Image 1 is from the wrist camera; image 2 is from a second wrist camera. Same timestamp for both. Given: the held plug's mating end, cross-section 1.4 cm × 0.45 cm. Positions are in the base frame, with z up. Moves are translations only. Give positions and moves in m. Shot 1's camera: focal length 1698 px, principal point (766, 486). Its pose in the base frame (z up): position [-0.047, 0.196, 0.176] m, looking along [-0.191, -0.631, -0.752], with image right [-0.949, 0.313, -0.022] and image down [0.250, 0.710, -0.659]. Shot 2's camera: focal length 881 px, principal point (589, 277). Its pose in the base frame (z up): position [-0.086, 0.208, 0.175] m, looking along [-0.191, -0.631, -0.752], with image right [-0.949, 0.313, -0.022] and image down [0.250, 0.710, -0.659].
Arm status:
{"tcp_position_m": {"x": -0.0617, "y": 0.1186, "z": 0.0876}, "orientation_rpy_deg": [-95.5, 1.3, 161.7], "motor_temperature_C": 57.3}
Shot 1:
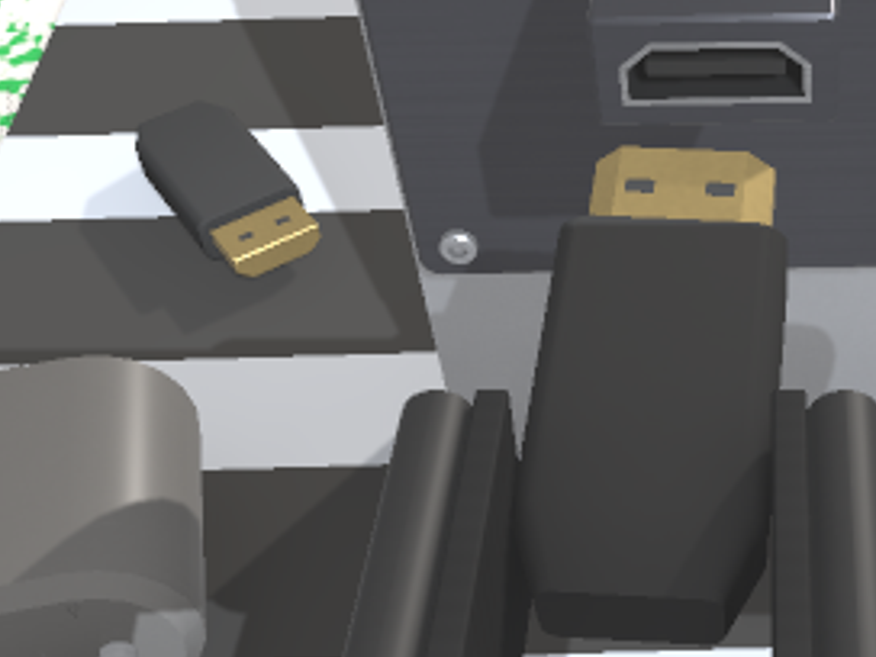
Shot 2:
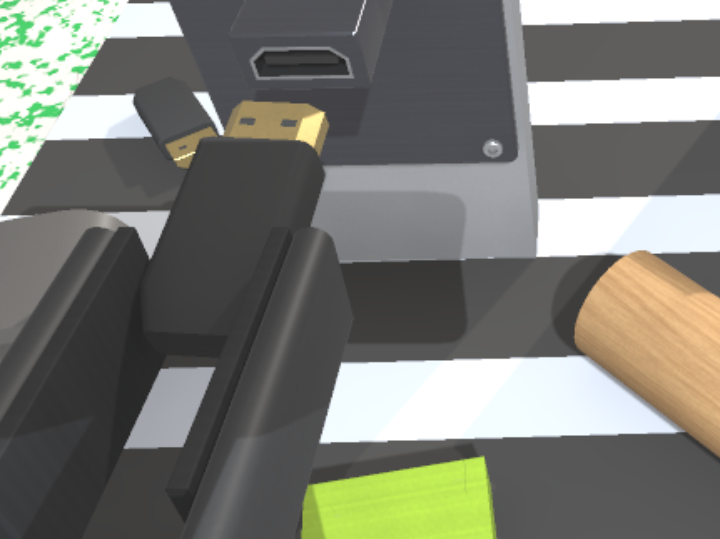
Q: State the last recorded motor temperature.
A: 57.3 C
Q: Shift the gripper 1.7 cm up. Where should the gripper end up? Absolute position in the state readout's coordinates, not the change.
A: {"x": -0.0617, "y": 0.1186, "z": 0.1046}
